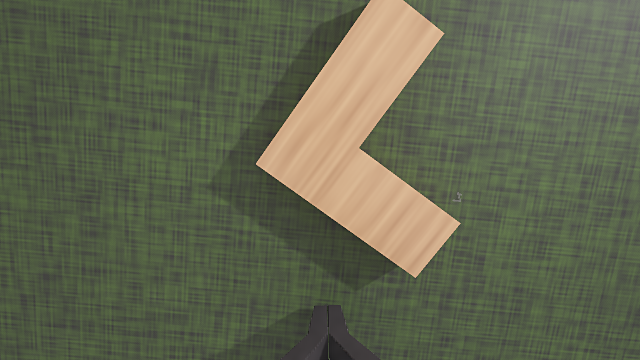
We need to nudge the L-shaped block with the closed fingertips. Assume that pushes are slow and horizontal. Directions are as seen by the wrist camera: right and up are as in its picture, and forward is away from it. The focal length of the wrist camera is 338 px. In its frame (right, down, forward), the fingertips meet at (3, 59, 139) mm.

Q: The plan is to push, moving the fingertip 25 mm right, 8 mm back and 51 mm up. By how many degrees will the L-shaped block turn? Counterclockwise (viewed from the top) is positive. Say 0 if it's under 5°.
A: 24

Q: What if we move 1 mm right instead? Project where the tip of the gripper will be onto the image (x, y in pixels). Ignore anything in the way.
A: (330, 322)
